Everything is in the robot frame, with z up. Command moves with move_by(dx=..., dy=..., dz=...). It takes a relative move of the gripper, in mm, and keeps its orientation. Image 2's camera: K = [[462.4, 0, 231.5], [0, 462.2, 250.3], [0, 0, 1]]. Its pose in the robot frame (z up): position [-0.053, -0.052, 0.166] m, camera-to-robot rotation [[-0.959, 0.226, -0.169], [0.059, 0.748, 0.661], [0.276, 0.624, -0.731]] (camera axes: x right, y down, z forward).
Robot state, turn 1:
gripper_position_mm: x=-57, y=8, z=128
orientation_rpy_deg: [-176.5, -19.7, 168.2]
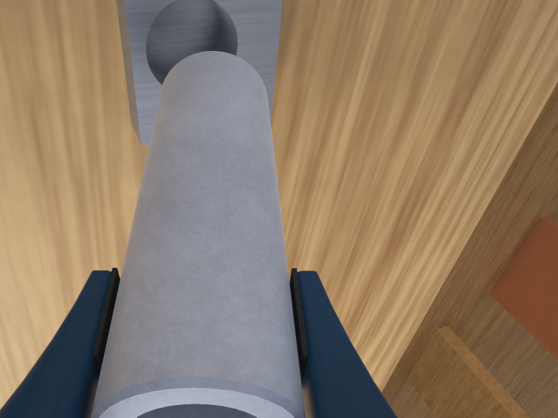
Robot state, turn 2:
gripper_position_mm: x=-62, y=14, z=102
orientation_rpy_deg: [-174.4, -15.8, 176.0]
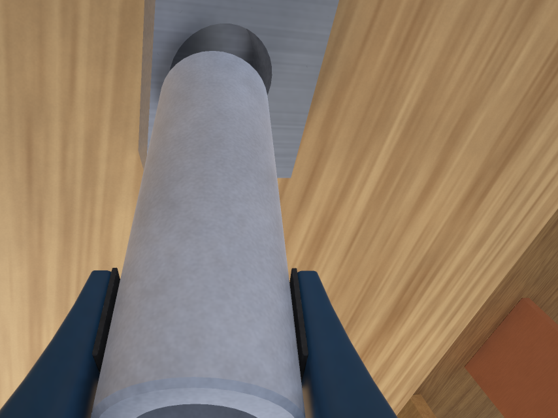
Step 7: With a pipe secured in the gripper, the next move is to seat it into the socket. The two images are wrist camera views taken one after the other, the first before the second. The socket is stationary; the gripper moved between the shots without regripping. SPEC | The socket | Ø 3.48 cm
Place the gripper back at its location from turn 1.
move_by(dx=5, dy=-6, dz=26)
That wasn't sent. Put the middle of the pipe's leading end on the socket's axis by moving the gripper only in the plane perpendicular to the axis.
move_by(dx=-5, dy=-3, dz=0)
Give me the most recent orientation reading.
[-174.4, -15.8, 176.0]
